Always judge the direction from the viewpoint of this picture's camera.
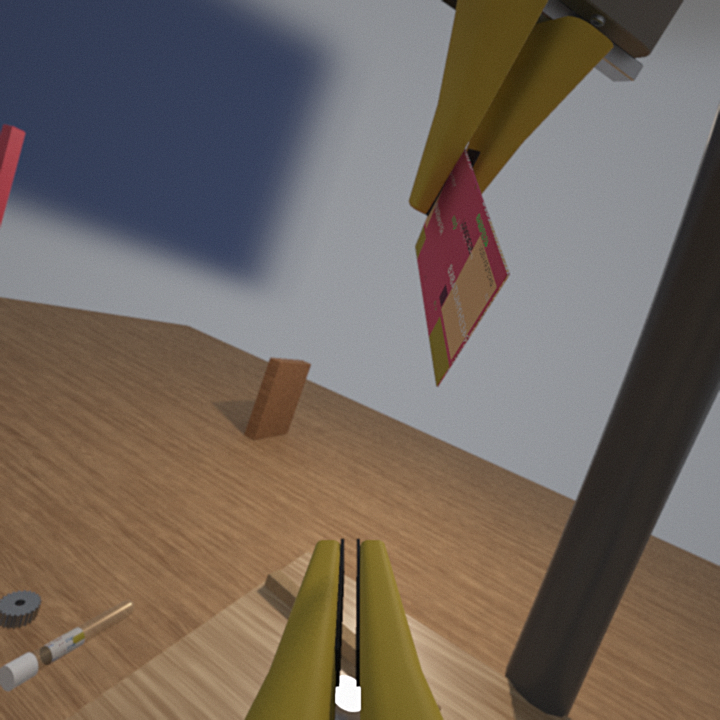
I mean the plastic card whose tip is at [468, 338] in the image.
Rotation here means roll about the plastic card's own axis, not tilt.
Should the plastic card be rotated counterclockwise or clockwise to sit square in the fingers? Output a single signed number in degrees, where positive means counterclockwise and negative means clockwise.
-13
